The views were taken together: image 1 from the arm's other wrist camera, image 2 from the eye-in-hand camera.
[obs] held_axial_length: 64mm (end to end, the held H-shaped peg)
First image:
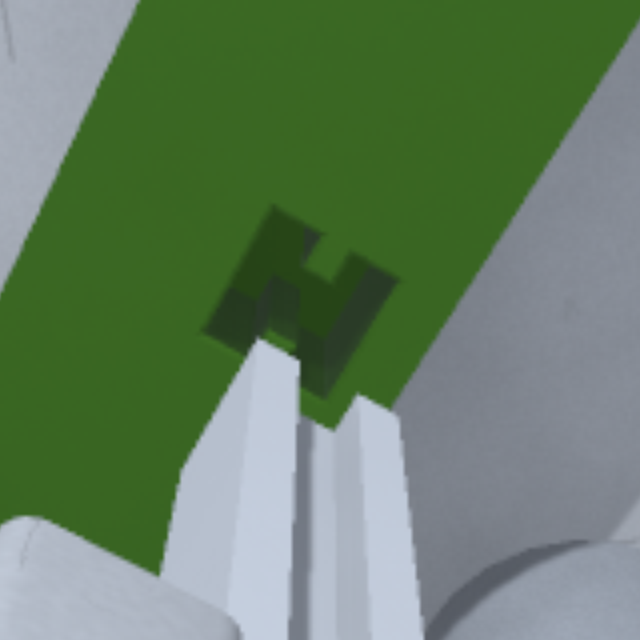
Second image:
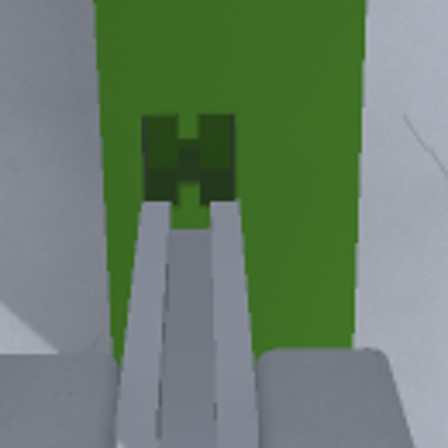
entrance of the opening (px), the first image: (299, 308)
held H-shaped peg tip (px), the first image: (288, 443)
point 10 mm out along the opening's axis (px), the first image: (298, 339)
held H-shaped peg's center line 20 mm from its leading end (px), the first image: (282, 548)
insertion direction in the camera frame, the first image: [0.04, -0.52, 0.85]
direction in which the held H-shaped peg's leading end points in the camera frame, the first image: [0.04, -0.52, 0.85]
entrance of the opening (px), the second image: (188, 162)
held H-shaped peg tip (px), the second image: (191, 247)
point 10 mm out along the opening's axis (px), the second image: (187, 180)
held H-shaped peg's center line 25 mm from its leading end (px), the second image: (190, 320)
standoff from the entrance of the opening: 39 mm
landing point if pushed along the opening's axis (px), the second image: (192, 164)
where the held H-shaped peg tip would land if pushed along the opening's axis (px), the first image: (295, 302)
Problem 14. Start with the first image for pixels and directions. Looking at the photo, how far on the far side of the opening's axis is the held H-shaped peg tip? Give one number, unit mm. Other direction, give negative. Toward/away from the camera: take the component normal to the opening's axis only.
-1
